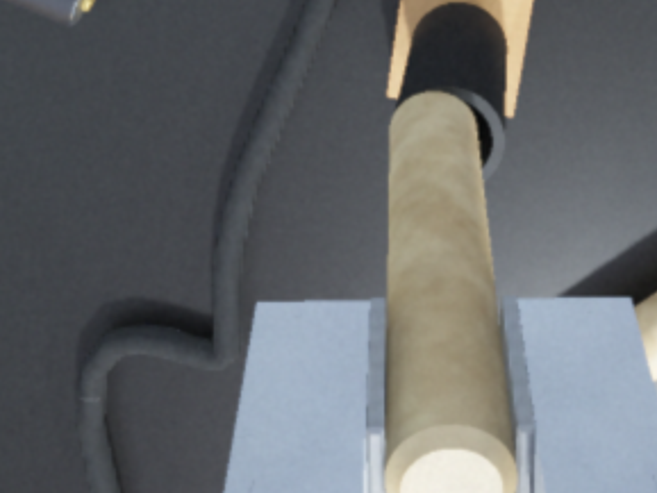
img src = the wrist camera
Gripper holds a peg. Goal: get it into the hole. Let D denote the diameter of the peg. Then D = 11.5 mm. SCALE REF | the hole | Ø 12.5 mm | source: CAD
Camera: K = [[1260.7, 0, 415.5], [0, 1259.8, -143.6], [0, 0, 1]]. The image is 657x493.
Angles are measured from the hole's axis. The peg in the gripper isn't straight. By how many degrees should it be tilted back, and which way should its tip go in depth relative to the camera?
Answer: 3°, tip away from the camera

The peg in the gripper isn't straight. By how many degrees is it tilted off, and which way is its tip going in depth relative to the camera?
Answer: 3°, tip toward the camera

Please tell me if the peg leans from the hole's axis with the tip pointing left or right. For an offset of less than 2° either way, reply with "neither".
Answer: left

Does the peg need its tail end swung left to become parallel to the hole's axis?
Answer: yes

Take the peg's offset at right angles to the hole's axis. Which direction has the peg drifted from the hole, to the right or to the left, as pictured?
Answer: It has drifted to the left.

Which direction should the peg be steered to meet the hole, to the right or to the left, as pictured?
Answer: It should be steered to the right.

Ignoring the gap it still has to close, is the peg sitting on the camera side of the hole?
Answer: Yes

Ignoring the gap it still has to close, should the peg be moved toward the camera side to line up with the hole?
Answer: No
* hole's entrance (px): [446, 140]
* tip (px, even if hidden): [432, 125]
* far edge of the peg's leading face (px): [428, 154]
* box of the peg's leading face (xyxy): [400, 96, 465, 154]
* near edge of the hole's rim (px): [453, 97]
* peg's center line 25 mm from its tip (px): [438, 233]
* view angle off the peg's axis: 29°

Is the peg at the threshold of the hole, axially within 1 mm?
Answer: yes
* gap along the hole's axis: 0.7 mm
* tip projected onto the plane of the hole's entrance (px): [433, 123]
